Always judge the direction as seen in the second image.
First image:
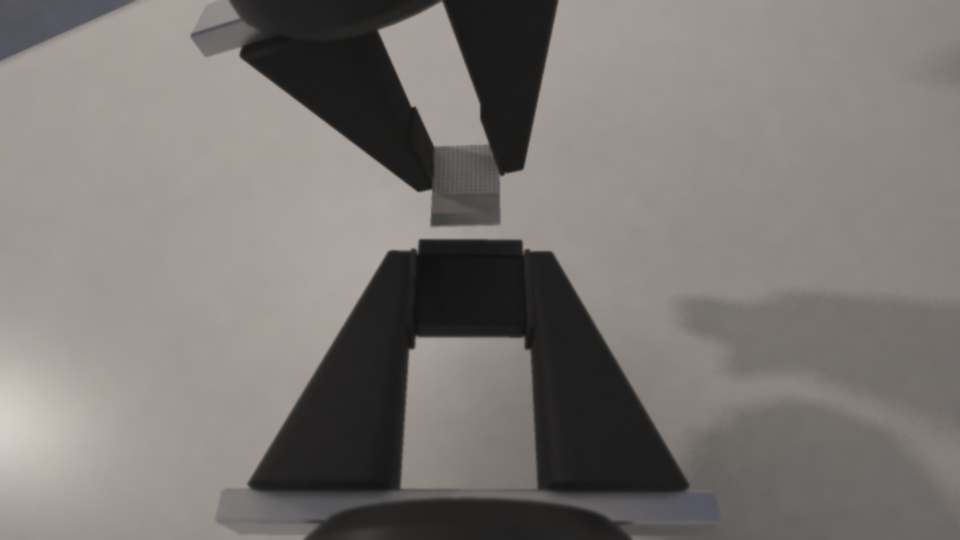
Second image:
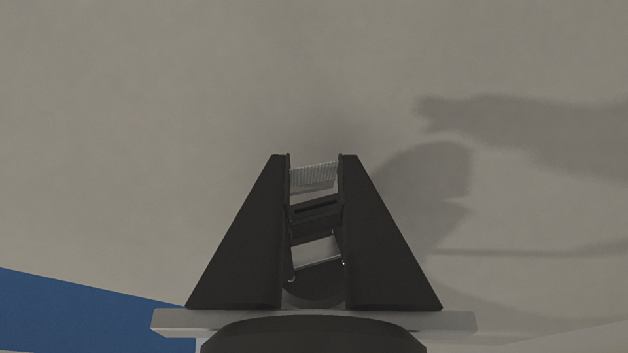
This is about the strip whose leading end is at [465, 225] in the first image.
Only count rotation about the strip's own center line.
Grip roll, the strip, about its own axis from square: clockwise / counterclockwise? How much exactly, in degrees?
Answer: 13 deg counterclockwise
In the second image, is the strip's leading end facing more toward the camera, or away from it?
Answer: Away
